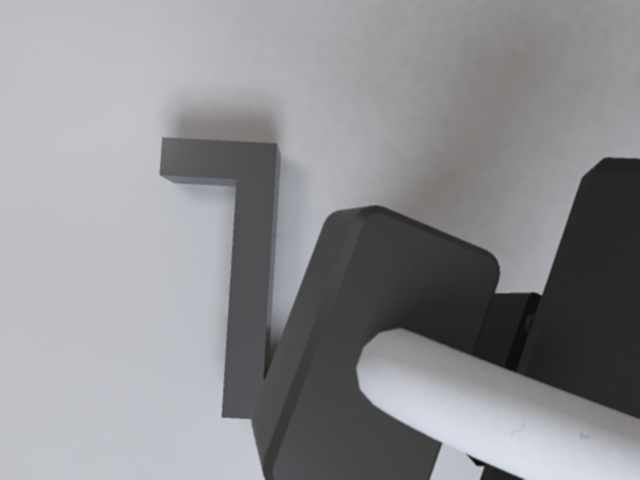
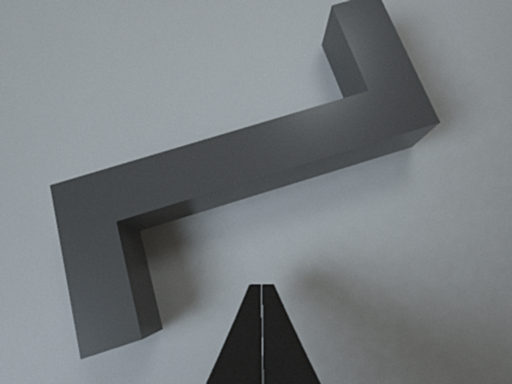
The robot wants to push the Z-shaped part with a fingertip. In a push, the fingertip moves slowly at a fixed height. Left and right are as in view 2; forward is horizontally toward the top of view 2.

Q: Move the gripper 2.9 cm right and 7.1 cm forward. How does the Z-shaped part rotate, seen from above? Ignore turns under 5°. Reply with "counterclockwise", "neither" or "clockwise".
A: counterclockwise
